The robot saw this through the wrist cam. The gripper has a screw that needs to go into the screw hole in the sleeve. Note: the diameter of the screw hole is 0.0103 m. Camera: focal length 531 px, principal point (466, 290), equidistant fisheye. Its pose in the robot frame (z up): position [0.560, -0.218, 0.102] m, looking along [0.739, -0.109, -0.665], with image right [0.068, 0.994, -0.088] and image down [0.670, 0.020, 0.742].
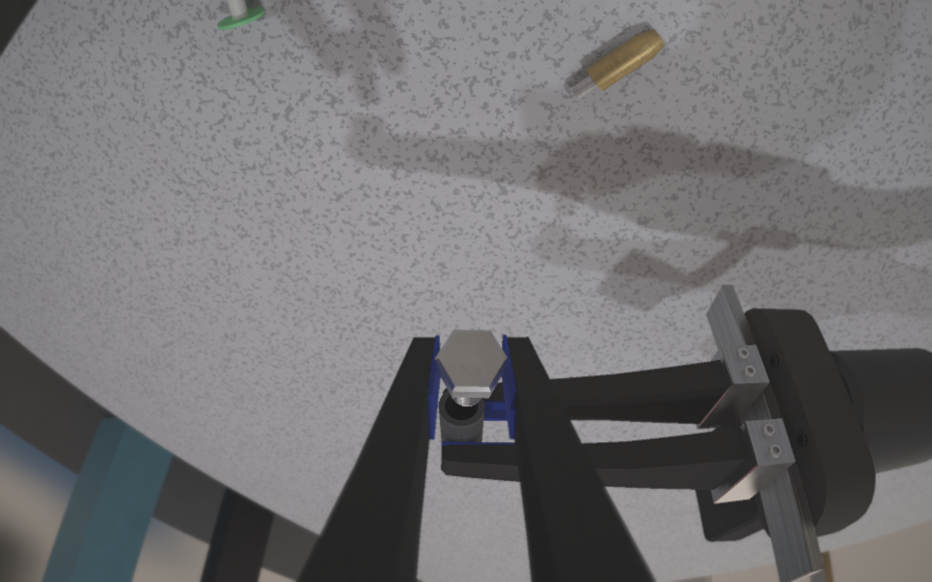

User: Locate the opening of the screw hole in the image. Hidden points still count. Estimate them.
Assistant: (461, 405)

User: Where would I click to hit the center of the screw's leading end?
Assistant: (466, 390)

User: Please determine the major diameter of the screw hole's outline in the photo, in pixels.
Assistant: 34 px

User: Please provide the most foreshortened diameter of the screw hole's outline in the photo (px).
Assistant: 29 px

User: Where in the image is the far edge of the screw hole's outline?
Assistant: (461, 391)

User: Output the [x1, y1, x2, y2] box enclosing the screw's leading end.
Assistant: [450, 375, 482, 406]

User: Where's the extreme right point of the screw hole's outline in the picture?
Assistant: (478, 405)

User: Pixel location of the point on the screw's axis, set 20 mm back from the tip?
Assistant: (469, 372)

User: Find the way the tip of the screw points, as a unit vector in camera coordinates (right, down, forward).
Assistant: [-0.04, 0.42, 0.91]

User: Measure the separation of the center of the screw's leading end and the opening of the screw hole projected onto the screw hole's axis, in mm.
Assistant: 8.0 mm

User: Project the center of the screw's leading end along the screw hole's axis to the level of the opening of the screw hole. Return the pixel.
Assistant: (466, 404)

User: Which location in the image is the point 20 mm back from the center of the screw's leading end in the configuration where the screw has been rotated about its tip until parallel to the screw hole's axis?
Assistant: (467, 351)

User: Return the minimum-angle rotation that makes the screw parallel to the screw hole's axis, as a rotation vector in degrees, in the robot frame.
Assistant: [-1, -17, 3]

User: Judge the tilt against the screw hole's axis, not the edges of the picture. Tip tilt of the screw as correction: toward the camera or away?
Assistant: As correction, the tip should be tilted 17° toward the camera.

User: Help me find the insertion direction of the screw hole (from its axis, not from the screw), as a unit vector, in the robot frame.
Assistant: [1.00, -0.07, 0.00]

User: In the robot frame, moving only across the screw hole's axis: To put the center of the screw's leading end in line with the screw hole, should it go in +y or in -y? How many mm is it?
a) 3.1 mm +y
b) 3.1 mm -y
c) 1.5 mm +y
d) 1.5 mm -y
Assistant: d

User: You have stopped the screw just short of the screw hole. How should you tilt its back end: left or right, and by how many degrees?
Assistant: Left, 2°

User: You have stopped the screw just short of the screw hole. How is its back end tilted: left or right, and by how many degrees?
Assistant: Right, 2°

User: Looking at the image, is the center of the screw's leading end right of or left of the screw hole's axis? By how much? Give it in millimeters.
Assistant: right, 1.5 mm
